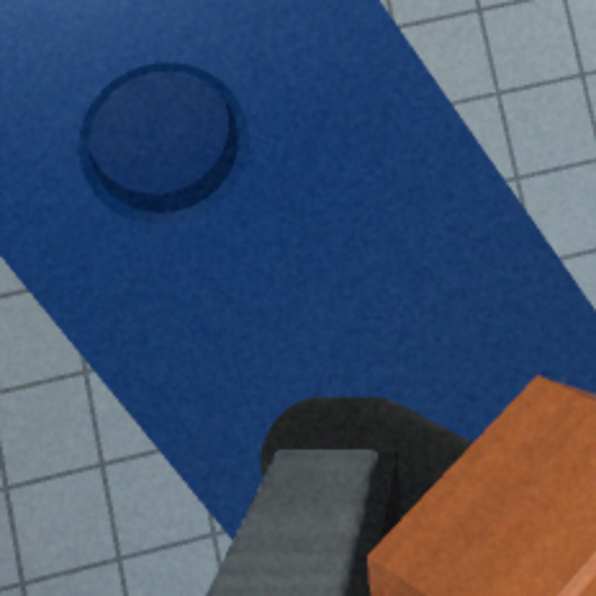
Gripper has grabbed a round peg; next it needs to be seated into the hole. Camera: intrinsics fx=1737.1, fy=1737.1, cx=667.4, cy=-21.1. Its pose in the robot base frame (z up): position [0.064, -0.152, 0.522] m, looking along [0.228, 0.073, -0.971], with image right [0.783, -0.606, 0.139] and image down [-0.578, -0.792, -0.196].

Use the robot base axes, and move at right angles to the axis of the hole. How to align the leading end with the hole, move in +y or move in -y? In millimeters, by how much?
+y, 13.1 mm
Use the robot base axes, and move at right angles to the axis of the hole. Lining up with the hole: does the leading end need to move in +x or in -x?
+x
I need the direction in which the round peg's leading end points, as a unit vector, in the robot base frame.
[-0.28, 0.53, -0.80]
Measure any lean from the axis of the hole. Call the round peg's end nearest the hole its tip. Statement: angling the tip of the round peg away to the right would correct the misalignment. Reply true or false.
true
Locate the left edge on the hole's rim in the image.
(89, 149)
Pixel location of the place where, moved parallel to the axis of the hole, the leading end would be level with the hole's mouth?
(237, 286)
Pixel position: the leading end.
(308, 449)
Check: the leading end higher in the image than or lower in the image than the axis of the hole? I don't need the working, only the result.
Lower
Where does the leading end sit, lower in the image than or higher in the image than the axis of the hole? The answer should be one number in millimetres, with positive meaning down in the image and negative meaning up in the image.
13.1
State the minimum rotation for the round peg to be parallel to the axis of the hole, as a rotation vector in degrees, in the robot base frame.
[-12, -15, -6]
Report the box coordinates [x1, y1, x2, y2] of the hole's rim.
[89, 72, 239, 215]
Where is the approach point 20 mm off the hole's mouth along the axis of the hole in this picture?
(186, 195)
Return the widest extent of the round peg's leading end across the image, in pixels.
110 px
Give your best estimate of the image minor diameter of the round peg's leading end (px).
85 px
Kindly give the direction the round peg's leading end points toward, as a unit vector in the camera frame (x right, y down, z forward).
[-0.65, -0.10, 0.75]
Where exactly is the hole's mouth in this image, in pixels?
(165, 144)
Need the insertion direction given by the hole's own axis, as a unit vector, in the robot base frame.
[0.00, 0.36, -0.93]
